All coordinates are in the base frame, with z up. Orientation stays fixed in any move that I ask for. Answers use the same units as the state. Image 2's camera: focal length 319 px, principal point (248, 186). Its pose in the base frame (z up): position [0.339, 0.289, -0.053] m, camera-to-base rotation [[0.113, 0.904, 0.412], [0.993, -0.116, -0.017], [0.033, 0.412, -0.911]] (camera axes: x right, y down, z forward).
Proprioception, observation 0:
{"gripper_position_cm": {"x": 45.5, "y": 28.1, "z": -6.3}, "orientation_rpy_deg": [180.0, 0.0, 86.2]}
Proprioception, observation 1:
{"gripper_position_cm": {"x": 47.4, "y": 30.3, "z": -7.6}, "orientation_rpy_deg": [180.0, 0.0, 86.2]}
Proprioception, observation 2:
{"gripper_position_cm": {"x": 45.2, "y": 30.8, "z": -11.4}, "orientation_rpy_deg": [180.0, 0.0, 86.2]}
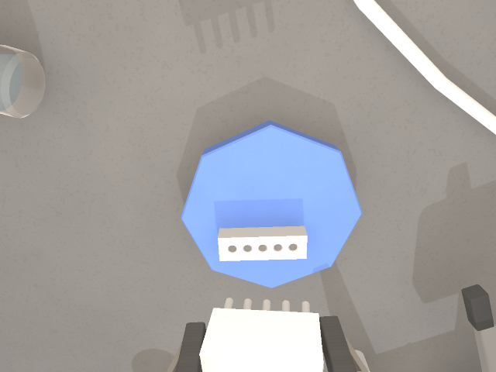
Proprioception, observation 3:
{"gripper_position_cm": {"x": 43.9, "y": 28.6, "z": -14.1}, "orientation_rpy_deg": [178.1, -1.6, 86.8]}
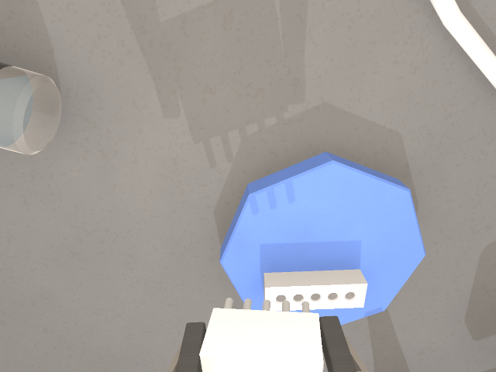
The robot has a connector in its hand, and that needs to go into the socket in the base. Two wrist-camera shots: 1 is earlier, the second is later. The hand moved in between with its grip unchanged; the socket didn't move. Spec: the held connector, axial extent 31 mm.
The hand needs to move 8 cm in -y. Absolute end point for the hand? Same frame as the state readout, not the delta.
{"x": 43.9, "y": 20.6, "z": -14.1}
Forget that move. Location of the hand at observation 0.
{"x": 45.5, "y": 28.1, "z": -6.3}
